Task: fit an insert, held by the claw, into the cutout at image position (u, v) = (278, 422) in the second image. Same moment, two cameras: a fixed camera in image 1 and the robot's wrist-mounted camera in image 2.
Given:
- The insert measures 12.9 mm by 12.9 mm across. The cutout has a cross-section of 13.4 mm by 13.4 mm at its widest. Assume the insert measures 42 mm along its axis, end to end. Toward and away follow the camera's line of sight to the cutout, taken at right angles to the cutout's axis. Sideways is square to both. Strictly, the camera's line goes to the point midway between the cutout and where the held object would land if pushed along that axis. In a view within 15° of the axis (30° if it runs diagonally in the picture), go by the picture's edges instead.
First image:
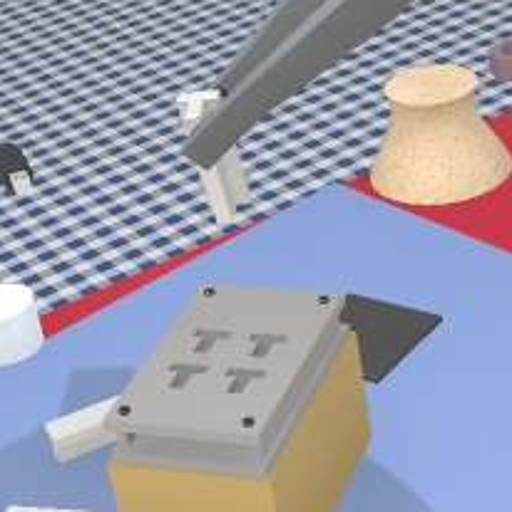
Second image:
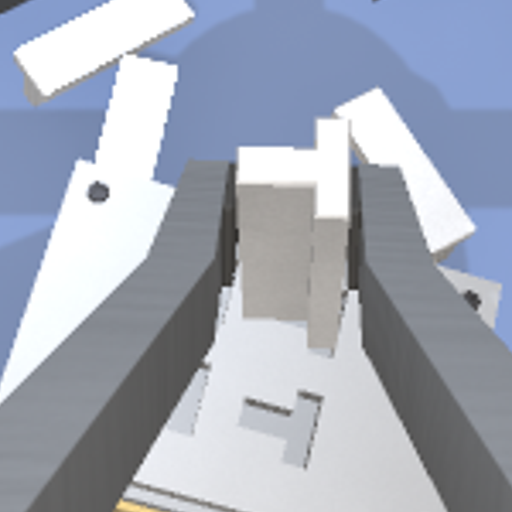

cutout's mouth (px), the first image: (263, 345)
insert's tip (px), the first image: (228, 210)
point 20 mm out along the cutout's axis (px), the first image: (254, 295)
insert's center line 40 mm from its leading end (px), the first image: (196, 107)
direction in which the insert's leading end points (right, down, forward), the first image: [0.19, 0.75, 0.63]
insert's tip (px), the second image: (290, 305)
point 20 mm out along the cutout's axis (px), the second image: (299, 389)
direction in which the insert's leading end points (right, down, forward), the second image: [-0.02, 0.46, 0.89]
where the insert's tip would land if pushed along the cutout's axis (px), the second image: (233, 413)
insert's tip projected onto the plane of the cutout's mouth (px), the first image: (257, 359)
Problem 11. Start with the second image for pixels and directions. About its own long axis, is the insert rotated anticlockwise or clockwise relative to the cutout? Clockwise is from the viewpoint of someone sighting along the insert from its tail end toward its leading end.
anticlockwise
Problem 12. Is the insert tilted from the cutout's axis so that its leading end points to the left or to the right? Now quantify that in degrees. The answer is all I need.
right, 9.7°
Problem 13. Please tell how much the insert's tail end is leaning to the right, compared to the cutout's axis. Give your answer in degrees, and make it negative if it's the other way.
-9.7
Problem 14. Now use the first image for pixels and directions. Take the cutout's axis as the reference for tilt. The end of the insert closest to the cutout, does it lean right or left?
It leans right.
